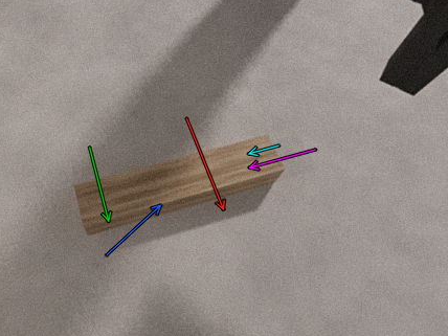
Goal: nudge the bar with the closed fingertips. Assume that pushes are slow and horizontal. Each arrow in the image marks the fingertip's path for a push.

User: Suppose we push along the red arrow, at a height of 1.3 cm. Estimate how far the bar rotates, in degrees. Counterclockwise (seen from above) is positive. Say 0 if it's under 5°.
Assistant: -36
